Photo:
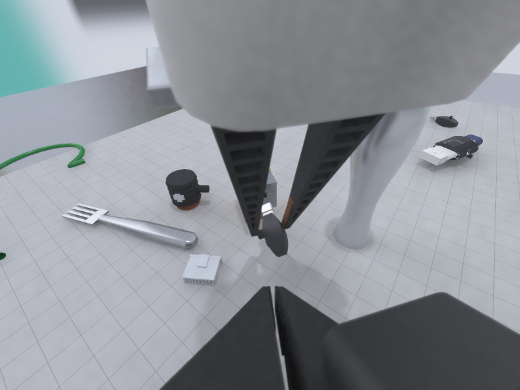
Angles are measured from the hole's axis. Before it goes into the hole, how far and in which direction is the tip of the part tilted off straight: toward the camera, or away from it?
19° toward the camera

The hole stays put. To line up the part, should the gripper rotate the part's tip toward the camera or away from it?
Rotate the tip 19° away from the camera.

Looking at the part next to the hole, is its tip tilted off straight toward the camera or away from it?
Its tip is tilted off toward the camera.

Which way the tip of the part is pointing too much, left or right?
It points too much to the right.

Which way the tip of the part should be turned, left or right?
It should be turned to the left.

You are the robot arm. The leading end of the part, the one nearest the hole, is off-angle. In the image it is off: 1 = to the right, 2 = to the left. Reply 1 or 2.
1

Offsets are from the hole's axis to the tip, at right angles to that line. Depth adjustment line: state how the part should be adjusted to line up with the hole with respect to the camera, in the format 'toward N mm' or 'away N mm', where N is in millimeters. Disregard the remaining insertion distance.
toward 2.2 mm

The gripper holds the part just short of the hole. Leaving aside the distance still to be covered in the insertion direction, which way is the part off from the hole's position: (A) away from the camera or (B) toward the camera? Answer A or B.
A

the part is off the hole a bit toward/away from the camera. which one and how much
away, 2.2 mm

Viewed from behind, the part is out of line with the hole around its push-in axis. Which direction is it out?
Counterclockwise

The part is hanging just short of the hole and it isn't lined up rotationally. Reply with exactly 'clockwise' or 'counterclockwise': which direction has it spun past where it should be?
counterclockwise

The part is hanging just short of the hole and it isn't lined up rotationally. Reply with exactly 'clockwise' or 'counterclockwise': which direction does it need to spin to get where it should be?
clockwise

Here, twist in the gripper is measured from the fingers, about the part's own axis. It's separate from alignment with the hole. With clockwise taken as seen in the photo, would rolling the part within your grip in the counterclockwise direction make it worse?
Yes

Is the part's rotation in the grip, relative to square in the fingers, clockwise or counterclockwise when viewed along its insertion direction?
Counterclockwise

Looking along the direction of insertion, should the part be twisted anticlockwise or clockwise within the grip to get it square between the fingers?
clockwise
